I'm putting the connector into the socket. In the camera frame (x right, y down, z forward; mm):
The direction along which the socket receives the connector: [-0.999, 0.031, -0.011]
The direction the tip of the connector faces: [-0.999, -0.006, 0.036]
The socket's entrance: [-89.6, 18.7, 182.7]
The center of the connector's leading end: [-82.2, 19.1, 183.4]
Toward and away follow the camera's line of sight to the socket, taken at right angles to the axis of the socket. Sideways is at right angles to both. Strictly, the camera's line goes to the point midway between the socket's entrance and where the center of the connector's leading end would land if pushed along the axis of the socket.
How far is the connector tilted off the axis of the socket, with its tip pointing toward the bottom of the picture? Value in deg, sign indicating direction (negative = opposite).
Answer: -2
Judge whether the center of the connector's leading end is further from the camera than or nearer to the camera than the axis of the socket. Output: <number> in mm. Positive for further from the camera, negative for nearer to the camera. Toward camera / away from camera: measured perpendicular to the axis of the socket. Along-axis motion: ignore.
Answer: 1
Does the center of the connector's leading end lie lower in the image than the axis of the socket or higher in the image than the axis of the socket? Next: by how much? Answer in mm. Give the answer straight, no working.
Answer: lower, 1 mm
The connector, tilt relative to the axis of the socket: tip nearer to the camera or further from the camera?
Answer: further
